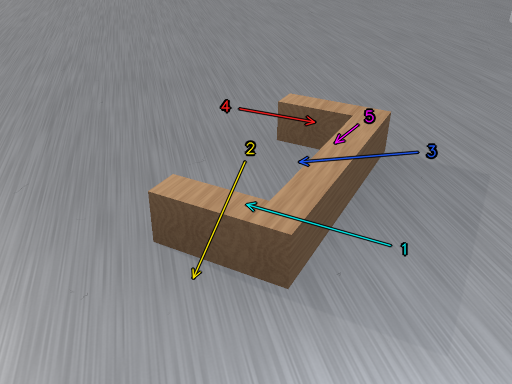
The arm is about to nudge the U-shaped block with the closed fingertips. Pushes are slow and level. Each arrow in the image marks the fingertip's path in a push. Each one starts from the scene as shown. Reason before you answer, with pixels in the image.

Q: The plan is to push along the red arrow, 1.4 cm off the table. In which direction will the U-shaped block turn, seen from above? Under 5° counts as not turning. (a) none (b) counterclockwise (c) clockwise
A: Center of mass: (308, 172)
Path: (239, 108) to (314, 122)
Looking along the push, its line passes 5.6 cm left of the center of mass.
Pushing on the left turns it clockwise.
Answer: c

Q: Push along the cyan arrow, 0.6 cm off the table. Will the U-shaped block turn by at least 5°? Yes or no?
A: Center of mass: (308, 172)
Path: (390, 245) to (246, 204)
Looking along the push, its line passes 3.2 cm left of the center of mass.
Pushing on the left turns it clockwise.
Answer: Yes
